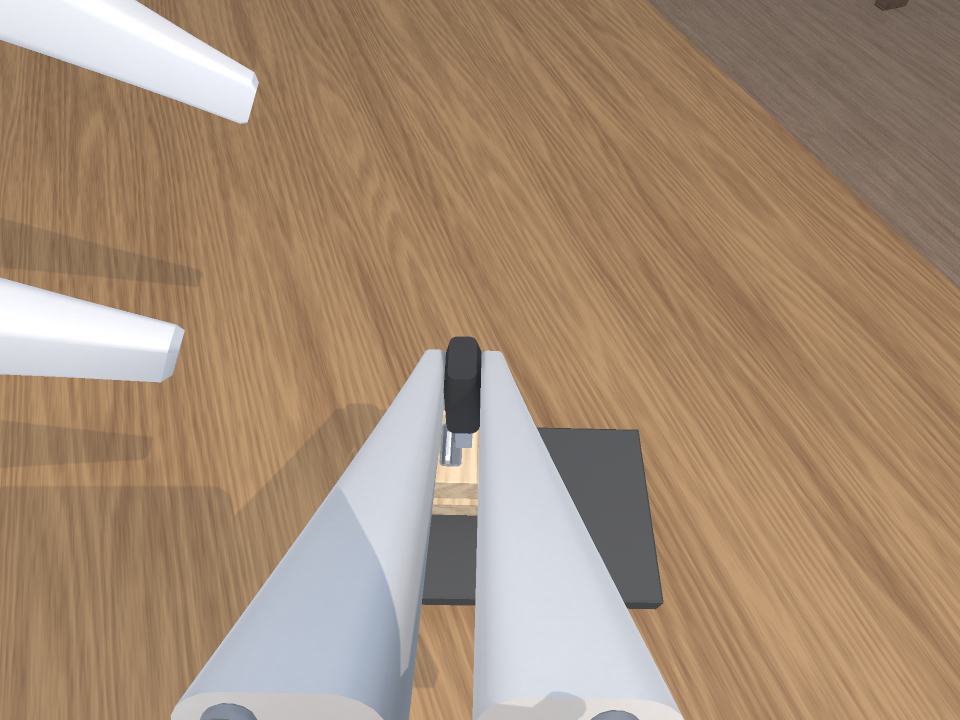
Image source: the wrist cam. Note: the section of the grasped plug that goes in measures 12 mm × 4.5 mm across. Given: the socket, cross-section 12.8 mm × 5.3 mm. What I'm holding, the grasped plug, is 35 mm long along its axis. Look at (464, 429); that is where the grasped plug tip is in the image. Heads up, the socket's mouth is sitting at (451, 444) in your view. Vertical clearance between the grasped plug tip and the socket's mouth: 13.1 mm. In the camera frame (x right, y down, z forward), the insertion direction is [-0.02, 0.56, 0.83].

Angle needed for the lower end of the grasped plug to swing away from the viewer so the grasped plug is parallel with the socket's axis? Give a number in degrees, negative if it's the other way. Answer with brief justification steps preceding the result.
If it were straight, the grasped plug would be seen about 27° from end-on
It's seen about 28° from end-on
Its back end leans 28 - 27 = 1° away from the viewer, so its lower end points toward the viewer
Answer: 1
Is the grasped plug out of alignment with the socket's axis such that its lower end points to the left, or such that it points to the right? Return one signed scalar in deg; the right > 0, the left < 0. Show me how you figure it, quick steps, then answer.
Lower end at (464, 429)
30 mm back along its center line: (462, 369)
If it were straight, that would be at (463, 371)
The difference has a component of 0.2 px to the left
At about 4.18 px/mm, that's 0.2 / 4.18 = 0.0 mm
Its back end leans asin(0.0 / 30) = 0° that way
Answer: 0
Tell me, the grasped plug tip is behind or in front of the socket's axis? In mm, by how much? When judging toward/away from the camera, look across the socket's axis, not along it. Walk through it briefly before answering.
Lower end at (464, 429), socket at (451, 444)
Gap along the axis ≈ 13.1 mm
Pushed straight in, it lands at (465, 448)
Its miss has a component of 5.1 px toward the viewer
Scale that way ≈ 3.05 px/mm
Offset = 5.1 / 3.05 = 1.7 mm
Answer: 1.7 mm in front
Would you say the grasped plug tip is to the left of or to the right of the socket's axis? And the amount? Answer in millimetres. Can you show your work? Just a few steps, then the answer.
Lower end at (464, 429), socket at (451, 444)
Gap along the axis ≈ 13.1 mm
Pushed straight in, it lands at (465, 448)
Its miss has a component of 13.3 px to the right
Scale that way ≈ 3.34 px/mm
Offset = 13.3 / 3.34 = 4.0 mm
Answer: 4.0 mm right
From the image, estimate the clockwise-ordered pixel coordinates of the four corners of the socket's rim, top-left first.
(443, 425), (461, 425), (459, 464), (441, 464)
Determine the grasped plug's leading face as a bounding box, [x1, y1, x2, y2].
[455, 410, 473, 448]
